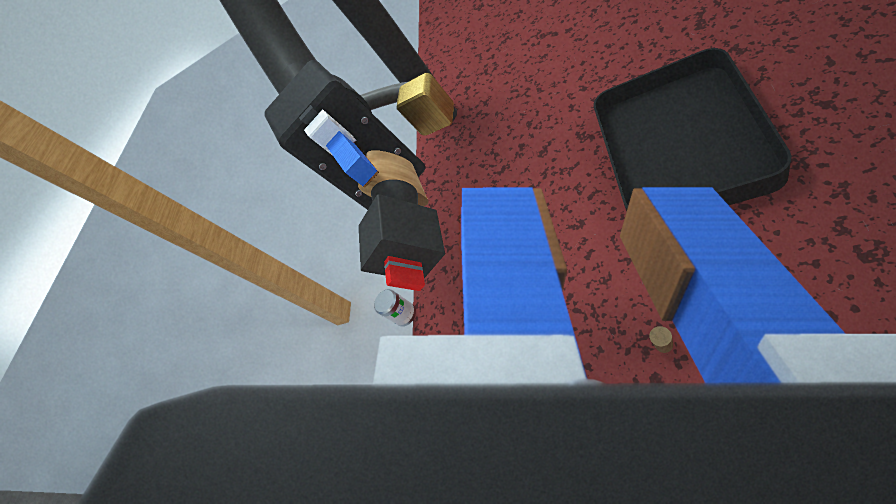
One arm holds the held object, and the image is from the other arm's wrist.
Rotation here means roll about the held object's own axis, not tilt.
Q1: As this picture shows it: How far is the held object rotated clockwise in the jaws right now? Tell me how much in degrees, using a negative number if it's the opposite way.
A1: -26
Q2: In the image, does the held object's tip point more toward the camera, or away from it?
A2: toward
